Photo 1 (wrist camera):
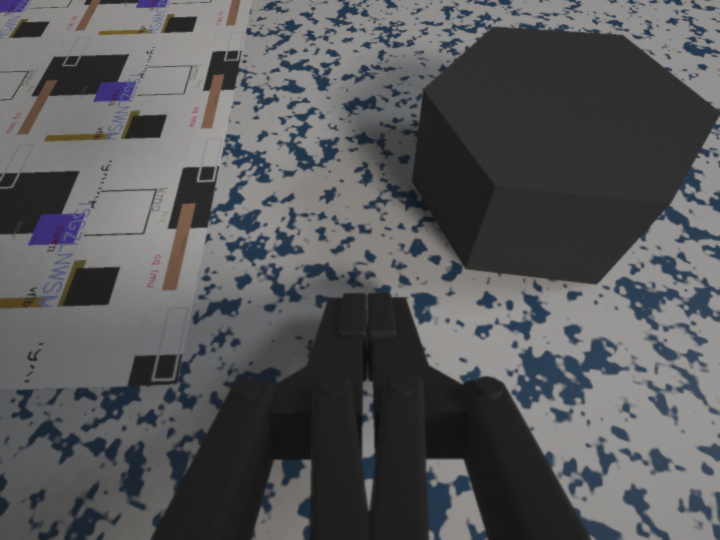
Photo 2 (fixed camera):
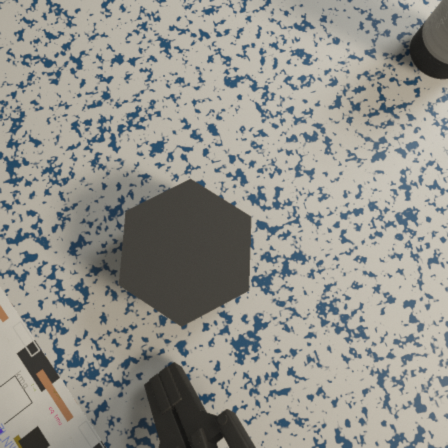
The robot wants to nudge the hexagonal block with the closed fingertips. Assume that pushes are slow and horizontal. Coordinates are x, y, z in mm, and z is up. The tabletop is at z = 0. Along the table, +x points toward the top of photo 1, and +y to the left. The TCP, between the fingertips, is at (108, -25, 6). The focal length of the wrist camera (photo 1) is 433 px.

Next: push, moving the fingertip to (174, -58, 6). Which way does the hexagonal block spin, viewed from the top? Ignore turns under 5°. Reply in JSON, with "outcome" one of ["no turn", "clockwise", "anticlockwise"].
{"outcome": "clockwise"}

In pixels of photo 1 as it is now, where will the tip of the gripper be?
(460, 142)
